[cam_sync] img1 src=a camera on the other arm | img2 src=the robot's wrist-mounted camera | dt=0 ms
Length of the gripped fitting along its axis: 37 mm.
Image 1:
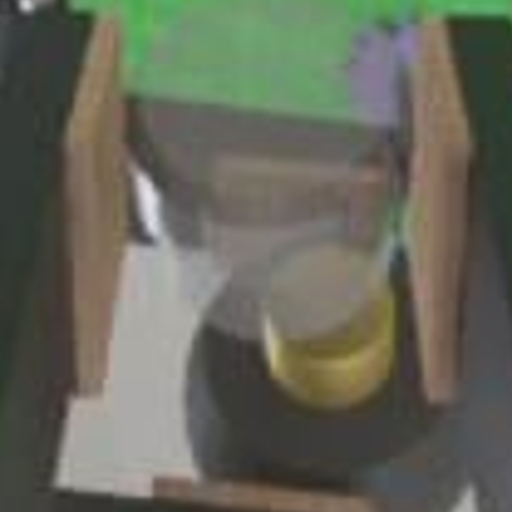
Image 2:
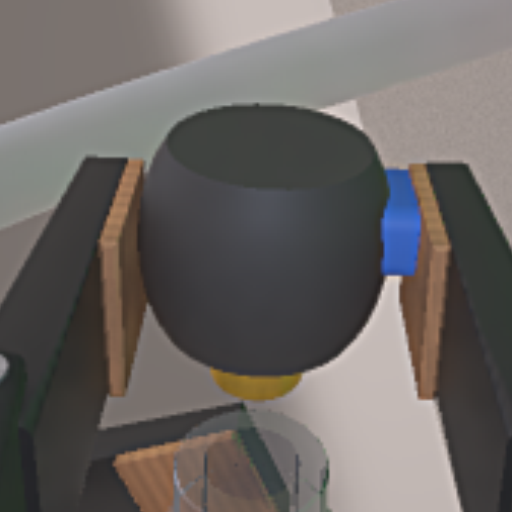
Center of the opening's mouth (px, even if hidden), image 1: (277, 236)
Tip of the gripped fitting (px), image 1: (328, 302)
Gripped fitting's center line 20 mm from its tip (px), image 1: (334, 387)
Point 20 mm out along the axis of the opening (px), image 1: (285, 335)
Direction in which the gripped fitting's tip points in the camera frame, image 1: [-0.05, -0.70, -0.72]
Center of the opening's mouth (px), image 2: (251, 461)
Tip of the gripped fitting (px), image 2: (256, 371)
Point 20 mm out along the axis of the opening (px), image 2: (255, 347)
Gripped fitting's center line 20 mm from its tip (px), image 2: (264, 251)
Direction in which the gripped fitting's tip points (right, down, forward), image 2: [-0.07, 0.94, 0.33]
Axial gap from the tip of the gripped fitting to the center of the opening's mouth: 12.4 mm
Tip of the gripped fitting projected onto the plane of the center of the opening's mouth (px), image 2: (254, 438)
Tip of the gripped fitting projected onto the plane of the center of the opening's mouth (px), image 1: (325, 238)

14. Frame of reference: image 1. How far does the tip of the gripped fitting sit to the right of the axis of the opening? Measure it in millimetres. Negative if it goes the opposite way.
4.6

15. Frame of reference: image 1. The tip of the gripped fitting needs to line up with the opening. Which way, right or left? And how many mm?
4.6 mm left

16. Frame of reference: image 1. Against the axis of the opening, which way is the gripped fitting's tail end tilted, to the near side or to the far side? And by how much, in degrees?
1° to the far side

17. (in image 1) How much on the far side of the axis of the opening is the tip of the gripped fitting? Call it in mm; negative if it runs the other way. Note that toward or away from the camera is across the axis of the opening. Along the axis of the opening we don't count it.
-0.6

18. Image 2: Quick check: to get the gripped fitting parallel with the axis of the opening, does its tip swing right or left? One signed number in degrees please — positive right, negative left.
1
